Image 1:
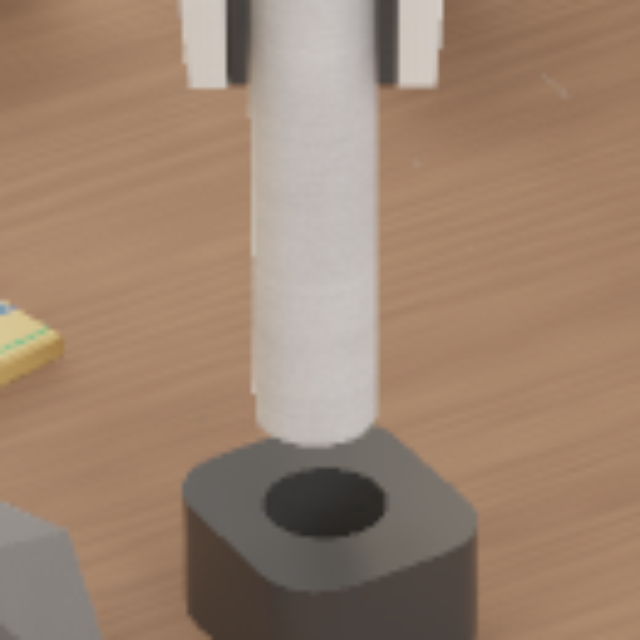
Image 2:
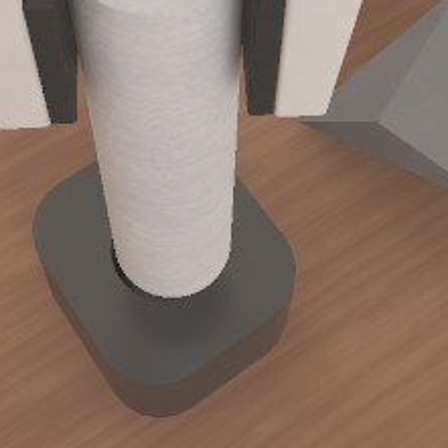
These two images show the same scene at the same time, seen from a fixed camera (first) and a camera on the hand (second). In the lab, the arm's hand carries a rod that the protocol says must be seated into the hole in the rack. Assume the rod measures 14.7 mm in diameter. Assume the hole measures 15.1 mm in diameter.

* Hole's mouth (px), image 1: [325, 503]
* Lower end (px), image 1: [316, 412]
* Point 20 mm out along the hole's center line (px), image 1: [324, 363]
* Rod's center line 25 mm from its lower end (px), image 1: [314, 232]
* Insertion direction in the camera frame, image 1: [0.03, 0.78, 0.62]
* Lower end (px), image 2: [172, 240]
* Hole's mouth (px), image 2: [165, 247]
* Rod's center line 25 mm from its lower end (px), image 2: [167, 154]
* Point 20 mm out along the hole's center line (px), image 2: [161, 185]
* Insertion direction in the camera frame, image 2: [0.02, 0.56, 0.83]
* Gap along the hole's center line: 11 mm
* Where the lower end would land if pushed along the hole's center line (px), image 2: [174, 270]
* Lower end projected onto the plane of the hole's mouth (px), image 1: [316, 487]
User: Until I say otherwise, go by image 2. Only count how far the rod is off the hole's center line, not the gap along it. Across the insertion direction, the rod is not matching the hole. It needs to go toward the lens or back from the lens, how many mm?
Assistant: Back from the lens, 3 mm.
